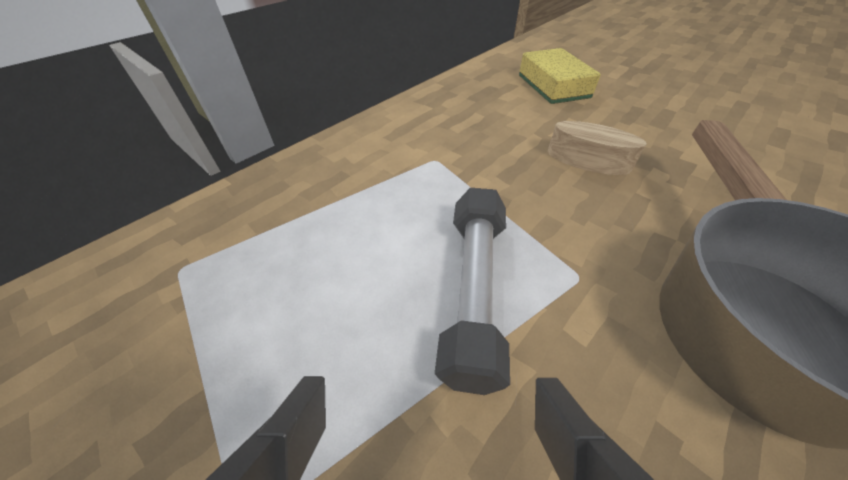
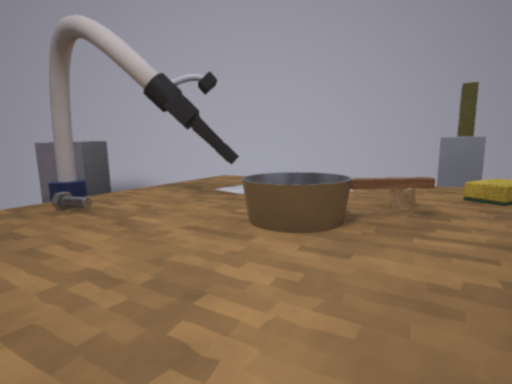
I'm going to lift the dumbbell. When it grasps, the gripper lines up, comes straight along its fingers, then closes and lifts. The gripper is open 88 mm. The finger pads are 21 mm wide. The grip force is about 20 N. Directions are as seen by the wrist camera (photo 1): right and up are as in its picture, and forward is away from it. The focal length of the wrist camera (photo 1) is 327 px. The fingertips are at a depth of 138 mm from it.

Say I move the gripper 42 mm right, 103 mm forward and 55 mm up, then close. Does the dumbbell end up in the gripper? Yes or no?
No
